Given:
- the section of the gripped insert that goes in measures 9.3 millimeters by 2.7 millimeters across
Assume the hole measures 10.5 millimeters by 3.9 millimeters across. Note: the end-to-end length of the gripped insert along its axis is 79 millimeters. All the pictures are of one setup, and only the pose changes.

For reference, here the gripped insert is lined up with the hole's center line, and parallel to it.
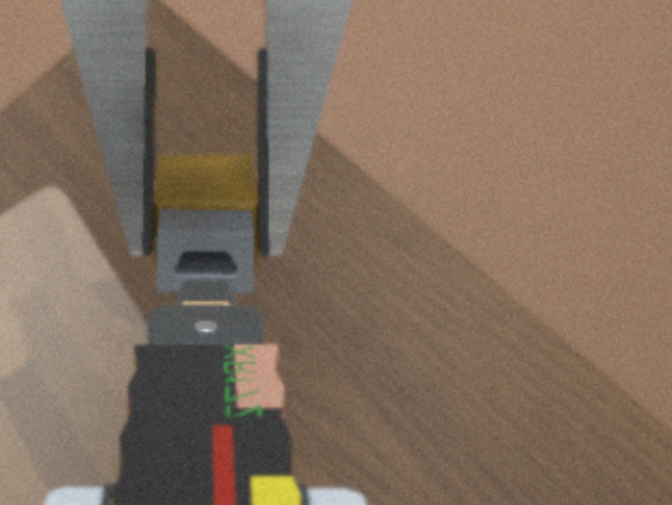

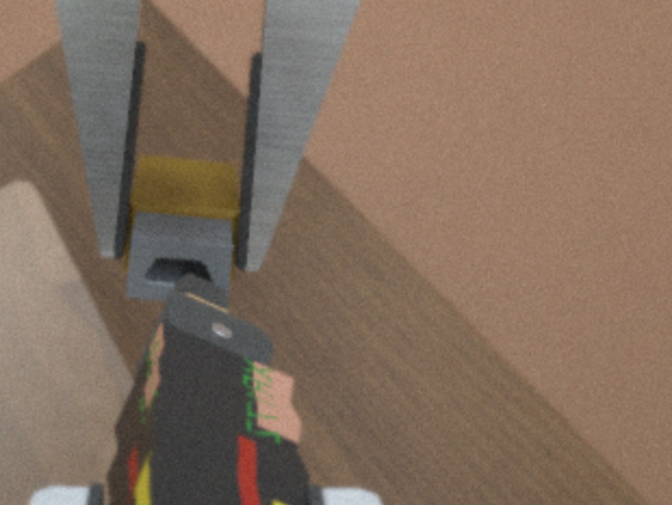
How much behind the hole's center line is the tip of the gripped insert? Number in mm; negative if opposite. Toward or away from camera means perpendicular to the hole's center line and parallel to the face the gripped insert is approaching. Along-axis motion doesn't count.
1.9
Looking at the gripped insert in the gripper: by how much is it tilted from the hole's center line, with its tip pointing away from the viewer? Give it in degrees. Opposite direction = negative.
-1
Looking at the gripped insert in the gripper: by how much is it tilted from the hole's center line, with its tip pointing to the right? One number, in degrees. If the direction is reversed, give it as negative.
0
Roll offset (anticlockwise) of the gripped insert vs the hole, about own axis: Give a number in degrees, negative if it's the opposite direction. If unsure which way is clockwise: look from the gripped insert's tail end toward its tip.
-19
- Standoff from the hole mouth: 1.3 mm

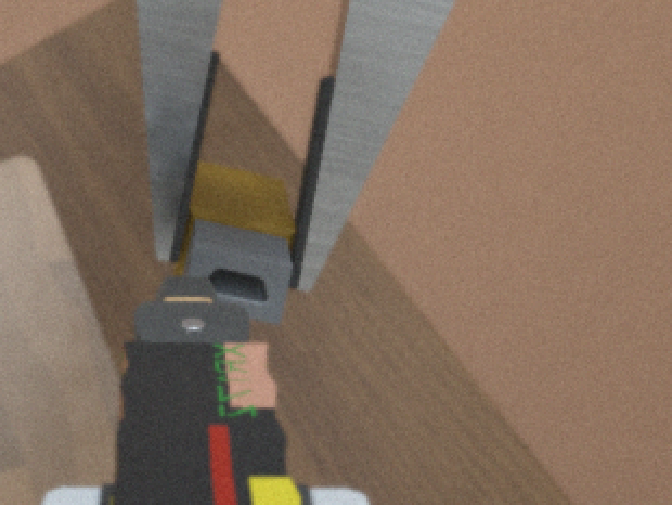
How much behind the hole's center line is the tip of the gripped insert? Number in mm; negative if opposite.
-1.6
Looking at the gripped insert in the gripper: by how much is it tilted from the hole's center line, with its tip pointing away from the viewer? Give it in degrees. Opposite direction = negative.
-1
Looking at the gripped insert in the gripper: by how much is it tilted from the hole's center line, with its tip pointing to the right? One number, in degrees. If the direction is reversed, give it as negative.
-2
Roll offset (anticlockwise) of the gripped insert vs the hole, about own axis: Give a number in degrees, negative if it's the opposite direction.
10
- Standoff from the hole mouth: 3.1 mm

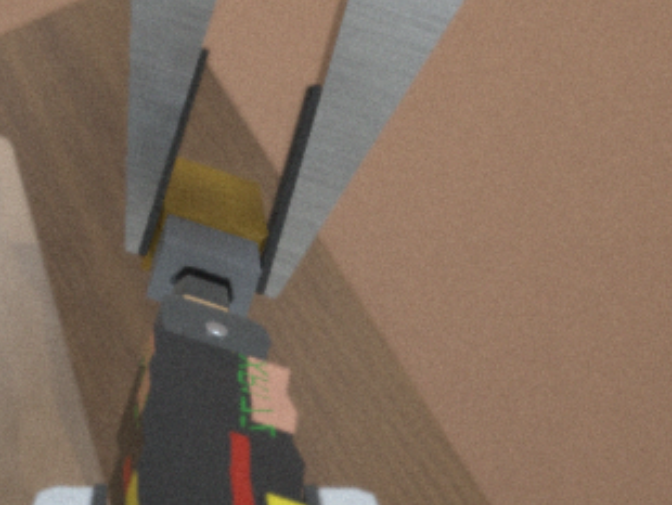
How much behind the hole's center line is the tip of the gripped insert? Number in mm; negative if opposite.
-0.2
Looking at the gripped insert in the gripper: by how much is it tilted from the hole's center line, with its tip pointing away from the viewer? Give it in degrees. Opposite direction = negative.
0
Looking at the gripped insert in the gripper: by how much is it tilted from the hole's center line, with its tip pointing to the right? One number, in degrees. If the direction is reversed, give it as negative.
0
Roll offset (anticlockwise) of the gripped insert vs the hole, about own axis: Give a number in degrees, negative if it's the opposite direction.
0
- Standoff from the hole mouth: 1.9 mm
